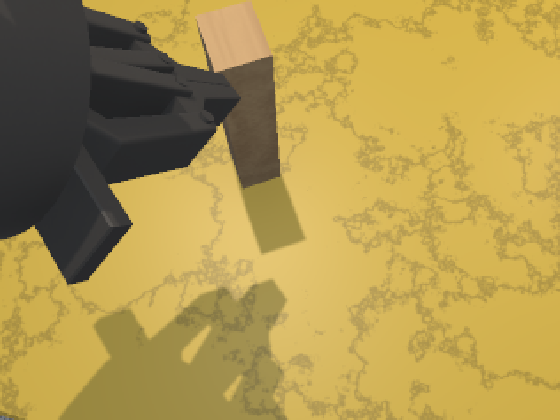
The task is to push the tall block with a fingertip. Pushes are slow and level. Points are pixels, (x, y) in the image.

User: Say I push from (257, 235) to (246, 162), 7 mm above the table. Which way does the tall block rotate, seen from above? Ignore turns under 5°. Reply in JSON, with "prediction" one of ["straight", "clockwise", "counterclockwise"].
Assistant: {"prediction": "clockwise"}
